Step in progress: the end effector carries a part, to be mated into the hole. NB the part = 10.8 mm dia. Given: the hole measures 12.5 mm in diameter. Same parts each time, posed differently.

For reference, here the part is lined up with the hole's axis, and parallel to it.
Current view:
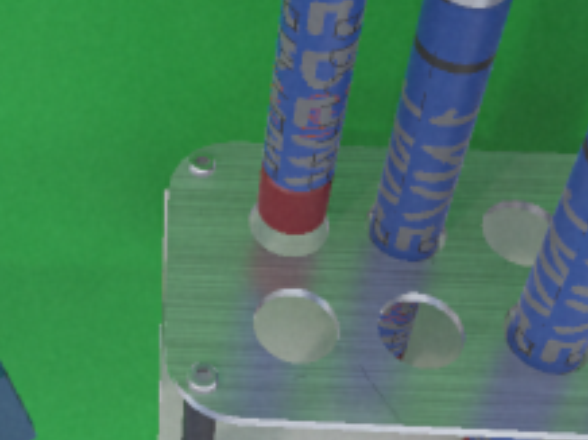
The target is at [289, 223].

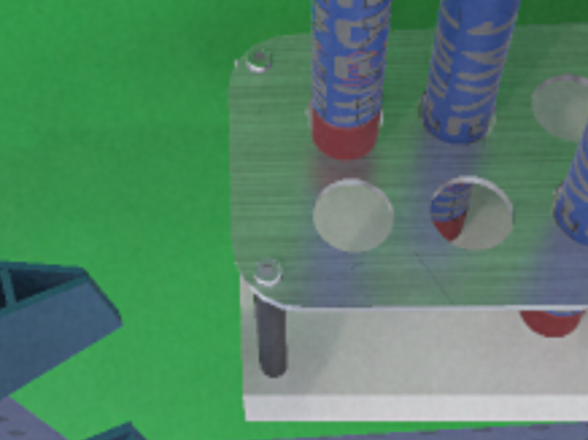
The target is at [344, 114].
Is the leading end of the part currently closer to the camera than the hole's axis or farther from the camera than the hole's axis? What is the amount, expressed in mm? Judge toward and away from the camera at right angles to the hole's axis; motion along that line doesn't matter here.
Closer, 4.5 mm

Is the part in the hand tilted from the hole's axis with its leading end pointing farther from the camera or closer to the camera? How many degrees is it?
0.0 degrees

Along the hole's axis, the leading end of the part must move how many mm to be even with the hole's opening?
1.5 mm

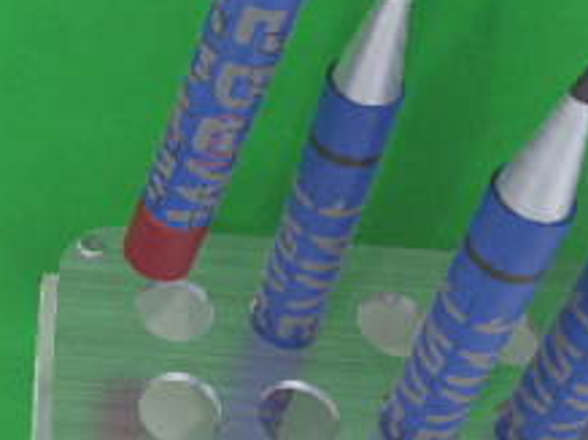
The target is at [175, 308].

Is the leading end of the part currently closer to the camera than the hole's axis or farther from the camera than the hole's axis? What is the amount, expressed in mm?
Closer, 6.9 mm

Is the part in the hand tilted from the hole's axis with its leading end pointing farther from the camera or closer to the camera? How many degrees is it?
Closer, 6.5 degrees

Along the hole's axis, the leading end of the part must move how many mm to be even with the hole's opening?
18.9 mm

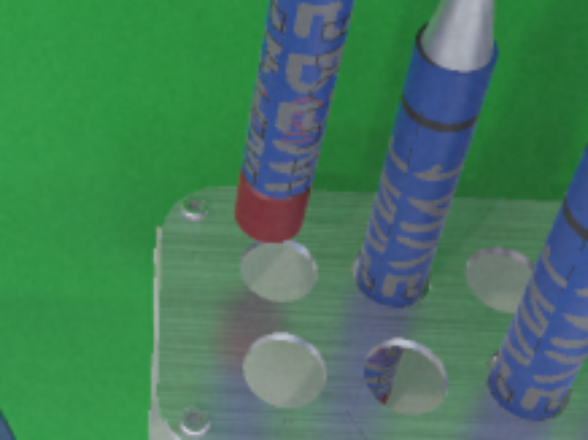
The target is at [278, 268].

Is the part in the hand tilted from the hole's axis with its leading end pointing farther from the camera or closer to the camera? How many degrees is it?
Closer, 1.3 degrees

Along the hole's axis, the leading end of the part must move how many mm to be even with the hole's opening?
13.2 mm

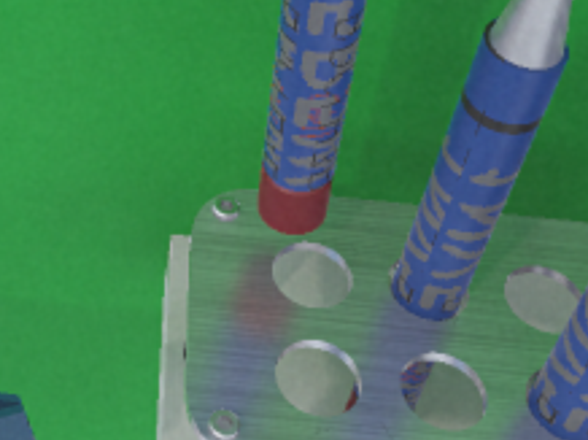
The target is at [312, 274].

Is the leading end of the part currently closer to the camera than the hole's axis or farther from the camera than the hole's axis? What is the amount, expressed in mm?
Farther, 4.5 mm

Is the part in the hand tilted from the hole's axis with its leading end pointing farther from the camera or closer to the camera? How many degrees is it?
Farther, 3.4 degrees

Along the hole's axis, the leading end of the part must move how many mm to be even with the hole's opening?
7.9 mm

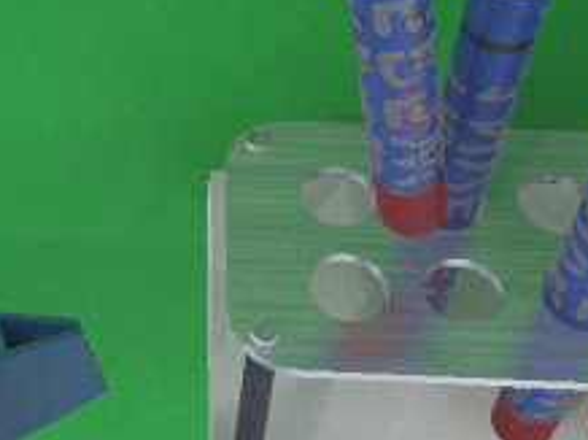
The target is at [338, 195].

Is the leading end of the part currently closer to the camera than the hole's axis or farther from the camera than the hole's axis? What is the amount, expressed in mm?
Closer, 10.6 mm

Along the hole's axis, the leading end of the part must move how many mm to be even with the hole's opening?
14.1 mm

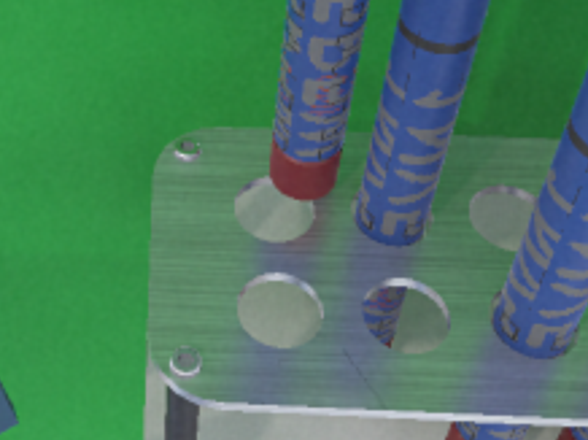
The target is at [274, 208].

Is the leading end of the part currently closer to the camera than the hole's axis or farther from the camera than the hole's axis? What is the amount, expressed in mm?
Farther, 7.1 mm

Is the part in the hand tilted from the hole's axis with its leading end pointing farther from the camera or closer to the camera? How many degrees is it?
Farther, 5.6 degrees

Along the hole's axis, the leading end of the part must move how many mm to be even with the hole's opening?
0.6 mm
